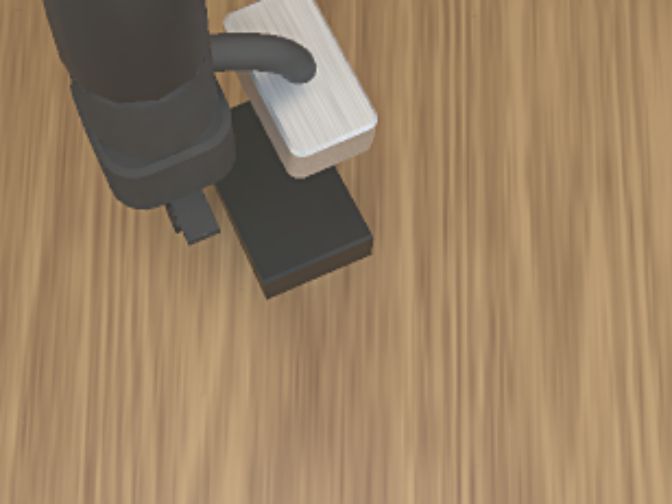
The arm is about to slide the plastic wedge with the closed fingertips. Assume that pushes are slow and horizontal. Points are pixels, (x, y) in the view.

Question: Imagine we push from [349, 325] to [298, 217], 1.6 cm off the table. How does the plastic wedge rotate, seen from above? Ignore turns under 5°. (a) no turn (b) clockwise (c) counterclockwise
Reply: a
